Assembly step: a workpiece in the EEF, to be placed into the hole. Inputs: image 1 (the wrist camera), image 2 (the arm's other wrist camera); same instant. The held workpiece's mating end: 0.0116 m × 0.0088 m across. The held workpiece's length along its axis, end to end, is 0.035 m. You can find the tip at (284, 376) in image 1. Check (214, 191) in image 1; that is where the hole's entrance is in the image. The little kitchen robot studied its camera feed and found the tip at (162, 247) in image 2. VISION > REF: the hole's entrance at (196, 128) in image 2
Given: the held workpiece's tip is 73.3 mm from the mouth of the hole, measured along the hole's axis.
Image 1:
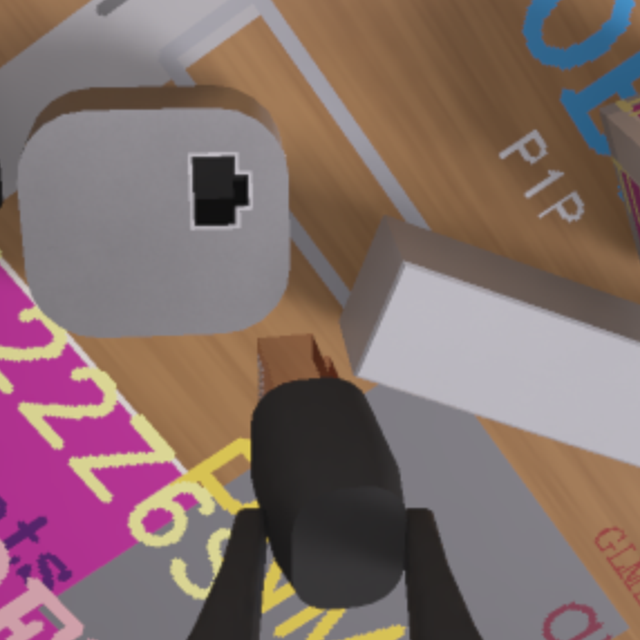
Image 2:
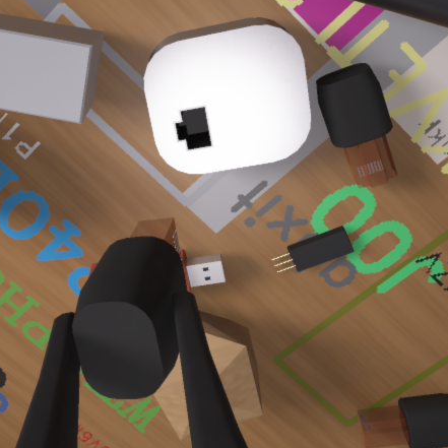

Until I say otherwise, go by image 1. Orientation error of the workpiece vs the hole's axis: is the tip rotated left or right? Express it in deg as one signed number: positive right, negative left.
-6
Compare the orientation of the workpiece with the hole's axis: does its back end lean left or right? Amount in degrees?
6 deg right
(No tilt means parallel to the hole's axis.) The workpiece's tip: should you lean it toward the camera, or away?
away
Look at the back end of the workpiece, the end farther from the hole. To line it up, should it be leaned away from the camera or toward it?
Toward it
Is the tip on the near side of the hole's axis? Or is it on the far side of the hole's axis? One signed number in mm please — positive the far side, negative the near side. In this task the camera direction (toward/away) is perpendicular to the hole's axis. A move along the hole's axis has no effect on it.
1.2
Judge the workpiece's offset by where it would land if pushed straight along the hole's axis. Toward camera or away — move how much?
1.2 mm toward the camera.
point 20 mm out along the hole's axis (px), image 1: (217, 230)
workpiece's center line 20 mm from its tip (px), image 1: (318, 467)
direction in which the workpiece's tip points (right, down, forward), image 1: [-0.22, -0.49, 0.85]
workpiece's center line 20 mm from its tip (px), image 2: (140, 298)
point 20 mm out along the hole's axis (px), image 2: (196, 151)
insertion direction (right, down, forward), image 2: [0.12, -0.36, 0.93]
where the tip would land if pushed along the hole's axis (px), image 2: (172, 130)
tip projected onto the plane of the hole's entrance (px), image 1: (255, 193)
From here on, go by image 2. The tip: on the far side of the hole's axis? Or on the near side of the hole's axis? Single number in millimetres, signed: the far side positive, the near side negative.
0.8
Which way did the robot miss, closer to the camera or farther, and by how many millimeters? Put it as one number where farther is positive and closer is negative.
+0.8 mm
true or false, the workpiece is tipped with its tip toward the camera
false
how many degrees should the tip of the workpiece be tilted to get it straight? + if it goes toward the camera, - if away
+4°
